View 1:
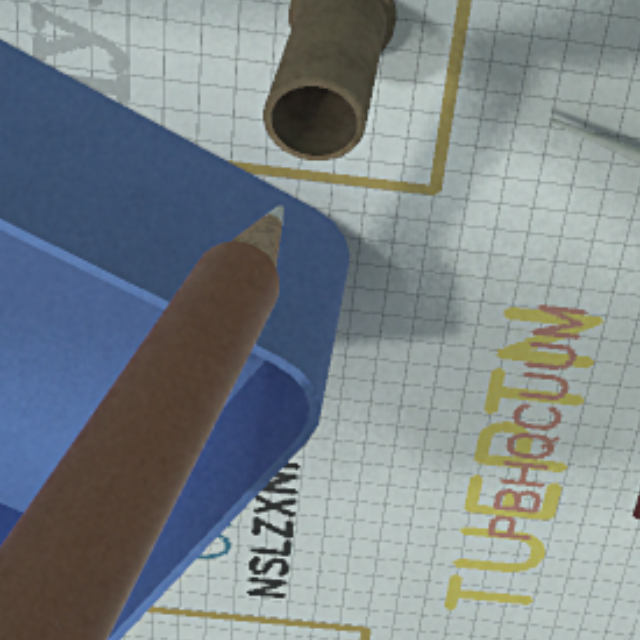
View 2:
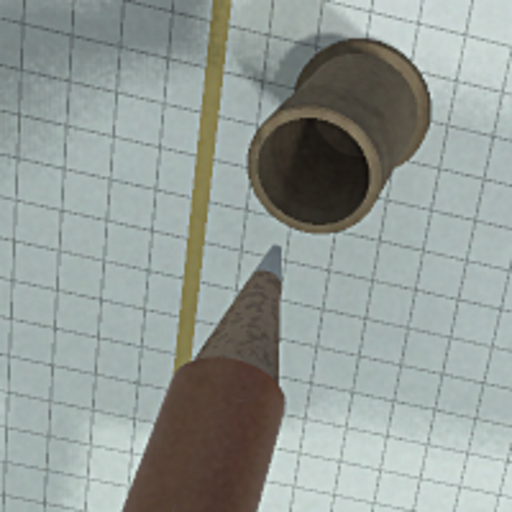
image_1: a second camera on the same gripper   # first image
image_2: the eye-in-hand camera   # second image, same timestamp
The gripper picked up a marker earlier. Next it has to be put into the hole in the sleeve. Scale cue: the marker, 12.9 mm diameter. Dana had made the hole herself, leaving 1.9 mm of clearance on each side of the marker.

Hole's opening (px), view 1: (314, 121)
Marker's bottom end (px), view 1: (280, 209)
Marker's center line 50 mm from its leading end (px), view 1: (180, 377)
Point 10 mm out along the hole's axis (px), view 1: (304, 155)
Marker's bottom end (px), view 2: (276, 248)
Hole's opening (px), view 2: (313, 172)
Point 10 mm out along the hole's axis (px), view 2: (297, 194)
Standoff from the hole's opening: 26 mm
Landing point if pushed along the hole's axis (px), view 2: (321, 184)
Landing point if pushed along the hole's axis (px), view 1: (307, 113)
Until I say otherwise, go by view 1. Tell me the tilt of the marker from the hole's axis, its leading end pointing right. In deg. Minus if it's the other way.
7.0
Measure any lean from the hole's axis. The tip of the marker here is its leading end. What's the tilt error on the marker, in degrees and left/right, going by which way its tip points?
7.0° right
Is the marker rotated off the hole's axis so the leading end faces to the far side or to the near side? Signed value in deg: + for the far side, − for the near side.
17.7
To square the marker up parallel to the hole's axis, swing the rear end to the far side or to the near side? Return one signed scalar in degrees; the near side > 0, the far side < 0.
-17.7
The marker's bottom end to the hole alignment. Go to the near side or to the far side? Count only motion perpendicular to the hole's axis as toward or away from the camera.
Far side
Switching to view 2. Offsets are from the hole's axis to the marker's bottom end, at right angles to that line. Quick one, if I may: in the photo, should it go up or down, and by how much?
Up, 2 mm
